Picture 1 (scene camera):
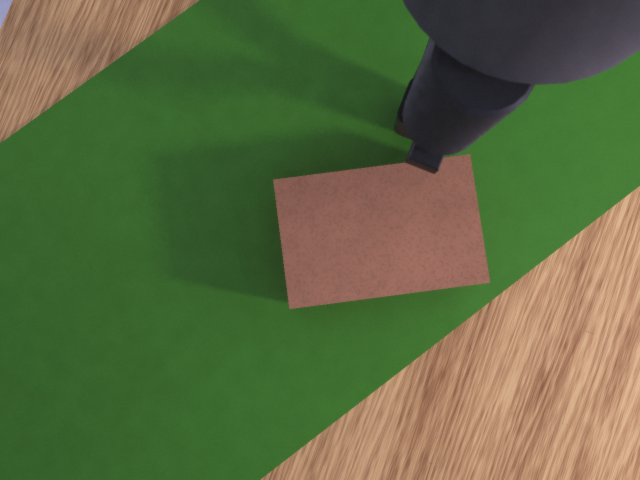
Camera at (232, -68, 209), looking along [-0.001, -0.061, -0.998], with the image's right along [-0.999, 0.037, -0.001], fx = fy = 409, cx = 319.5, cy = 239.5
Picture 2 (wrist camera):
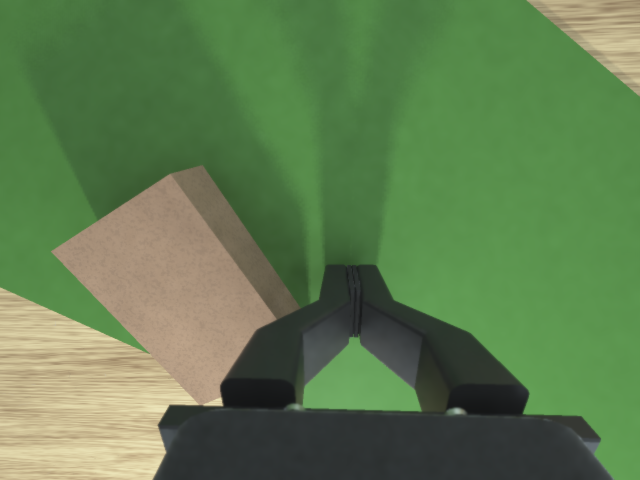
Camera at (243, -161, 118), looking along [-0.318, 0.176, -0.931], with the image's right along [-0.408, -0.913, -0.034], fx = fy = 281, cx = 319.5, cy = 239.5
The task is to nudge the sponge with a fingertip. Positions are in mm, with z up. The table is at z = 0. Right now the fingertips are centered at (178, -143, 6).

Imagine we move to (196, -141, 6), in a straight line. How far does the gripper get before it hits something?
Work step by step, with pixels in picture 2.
Path of the gripper's tip: (350, 286) to (331, 255)
Height above the table: 6 mm to 6 mm
Nothing is in the way.
Answer: All the way

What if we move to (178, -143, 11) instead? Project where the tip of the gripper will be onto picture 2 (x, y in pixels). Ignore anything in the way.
(351, 292)
